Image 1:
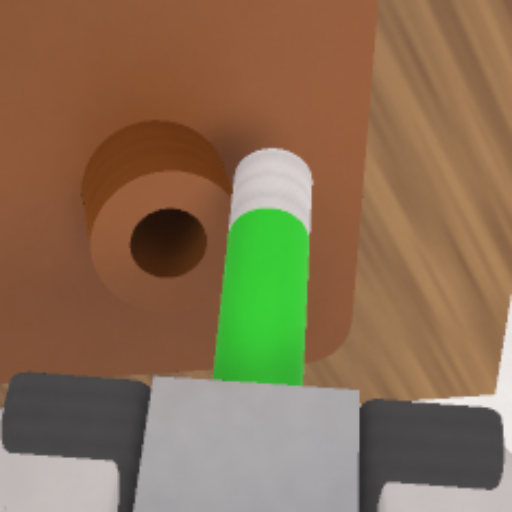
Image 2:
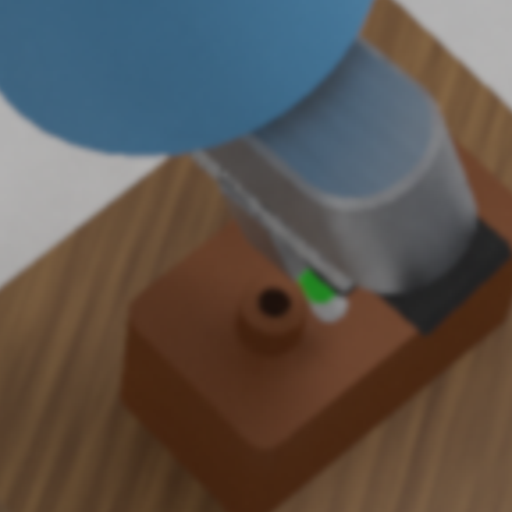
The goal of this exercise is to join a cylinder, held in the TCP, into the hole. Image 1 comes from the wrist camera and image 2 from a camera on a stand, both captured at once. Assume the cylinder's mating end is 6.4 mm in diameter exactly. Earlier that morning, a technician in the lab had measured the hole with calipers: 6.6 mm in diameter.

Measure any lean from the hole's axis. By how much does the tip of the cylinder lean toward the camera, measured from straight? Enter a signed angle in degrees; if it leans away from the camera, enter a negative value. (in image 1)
9°
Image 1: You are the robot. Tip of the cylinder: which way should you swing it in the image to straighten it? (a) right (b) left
b
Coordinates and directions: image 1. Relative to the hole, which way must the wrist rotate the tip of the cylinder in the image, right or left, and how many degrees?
Left, 16 degrees
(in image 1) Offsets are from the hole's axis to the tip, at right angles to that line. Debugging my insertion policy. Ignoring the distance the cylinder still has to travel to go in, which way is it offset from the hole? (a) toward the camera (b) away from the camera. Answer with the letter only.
a
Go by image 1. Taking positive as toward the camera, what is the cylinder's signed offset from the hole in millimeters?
+4 mm
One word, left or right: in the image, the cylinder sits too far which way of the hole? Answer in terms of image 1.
right
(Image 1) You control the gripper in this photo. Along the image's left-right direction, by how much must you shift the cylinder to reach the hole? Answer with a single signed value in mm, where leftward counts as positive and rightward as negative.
+10 mm
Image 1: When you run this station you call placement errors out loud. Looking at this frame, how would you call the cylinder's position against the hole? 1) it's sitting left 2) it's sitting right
2
